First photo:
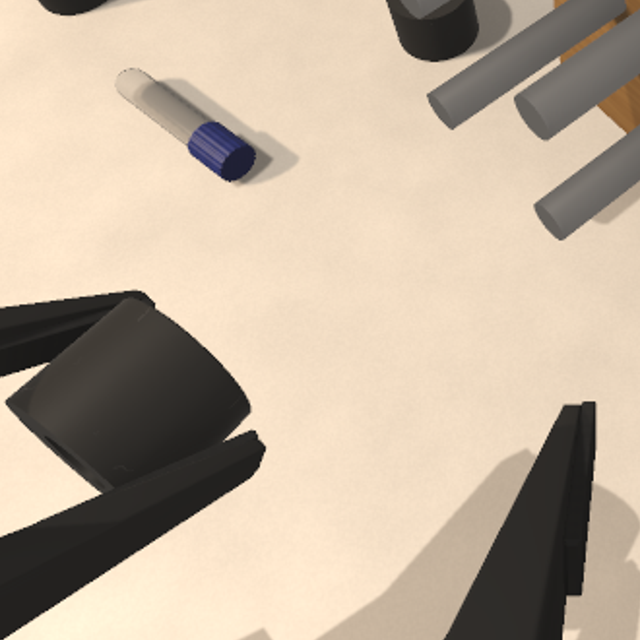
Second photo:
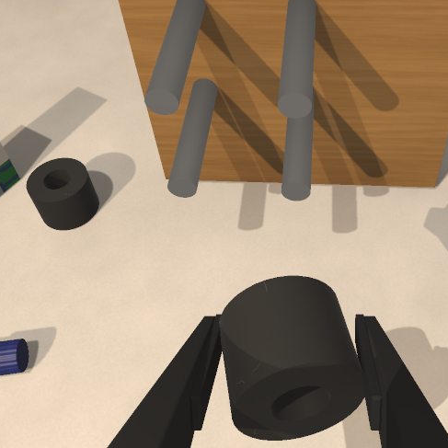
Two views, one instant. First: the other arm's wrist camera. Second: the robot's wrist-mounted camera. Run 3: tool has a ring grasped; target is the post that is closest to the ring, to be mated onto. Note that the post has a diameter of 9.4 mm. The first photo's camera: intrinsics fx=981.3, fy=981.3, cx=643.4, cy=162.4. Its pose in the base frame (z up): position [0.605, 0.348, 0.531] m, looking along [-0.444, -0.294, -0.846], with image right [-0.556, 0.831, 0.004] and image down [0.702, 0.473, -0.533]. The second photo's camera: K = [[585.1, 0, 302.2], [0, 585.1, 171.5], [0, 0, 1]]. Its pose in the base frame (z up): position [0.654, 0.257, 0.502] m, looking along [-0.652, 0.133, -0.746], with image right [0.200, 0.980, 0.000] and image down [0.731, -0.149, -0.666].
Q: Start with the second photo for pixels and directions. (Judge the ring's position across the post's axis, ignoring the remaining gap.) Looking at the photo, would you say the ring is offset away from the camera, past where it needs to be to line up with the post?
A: No
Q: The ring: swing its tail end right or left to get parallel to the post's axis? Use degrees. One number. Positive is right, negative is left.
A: -15
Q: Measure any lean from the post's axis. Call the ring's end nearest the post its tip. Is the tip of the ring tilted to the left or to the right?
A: The tip is tilted to the left.
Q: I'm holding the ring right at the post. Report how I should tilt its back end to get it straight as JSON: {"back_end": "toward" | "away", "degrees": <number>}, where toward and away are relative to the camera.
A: {"back_end": "away", "degrees": 10}
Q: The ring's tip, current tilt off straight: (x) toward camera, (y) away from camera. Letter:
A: y
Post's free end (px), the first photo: [531, 117]
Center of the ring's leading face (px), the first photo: [188, 356]
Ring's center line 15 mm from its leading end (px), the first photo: [101, 437]
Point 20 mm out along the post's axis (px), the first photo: [435, 186]
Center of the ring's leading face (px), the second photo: [279, 316]
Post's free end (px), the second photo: [294, 105]
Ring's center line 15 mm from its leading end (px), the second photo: [295, 382]
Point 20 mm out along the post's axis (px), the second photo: [290, 159]
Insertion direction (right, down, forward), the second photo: [0.04, -0.75, 0.67]
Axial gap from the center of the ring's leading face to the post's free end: 63.8 mm
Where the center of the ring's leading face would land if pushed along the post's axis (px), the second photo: [294, 103]
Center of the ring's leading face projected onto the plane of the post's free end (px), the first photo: [531, 114]
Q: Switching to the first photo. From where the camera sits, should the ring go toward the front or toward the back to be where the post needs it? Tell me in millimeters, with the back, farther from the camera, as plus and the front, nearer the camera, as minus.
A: +0.9 mm
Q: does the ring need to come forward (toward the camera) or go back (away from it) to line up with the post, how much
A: back, 0.9 mm
